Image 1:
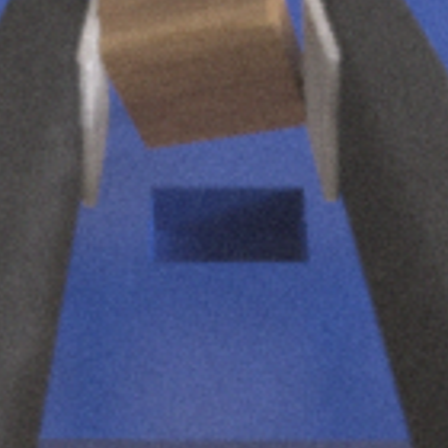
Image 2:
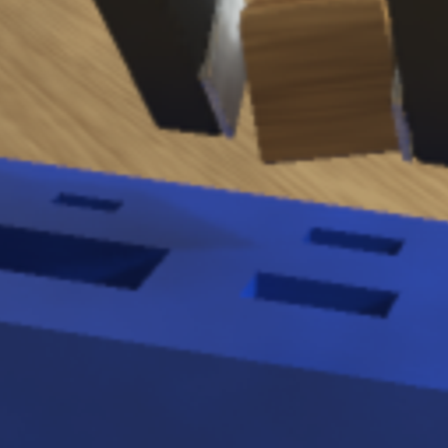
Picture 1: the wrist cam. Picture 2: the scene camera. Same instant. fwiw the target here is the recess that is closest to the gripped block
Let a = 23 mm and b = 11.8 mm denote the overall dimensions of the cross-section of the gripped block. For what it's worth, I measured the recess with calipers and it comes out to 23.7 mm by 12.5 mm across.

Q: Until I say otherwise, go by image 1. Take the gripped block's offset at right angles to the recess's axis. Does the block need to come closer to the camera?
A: Yes.

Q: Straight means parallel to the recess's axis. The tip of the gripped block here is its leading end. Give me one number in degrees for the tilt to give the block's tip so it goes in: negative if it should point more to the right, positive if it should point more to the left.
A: +14°

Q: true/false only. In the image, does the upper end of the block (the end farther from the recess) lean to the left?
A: true

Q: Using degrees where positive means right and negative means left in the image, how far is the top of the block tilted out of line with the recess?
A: -14°
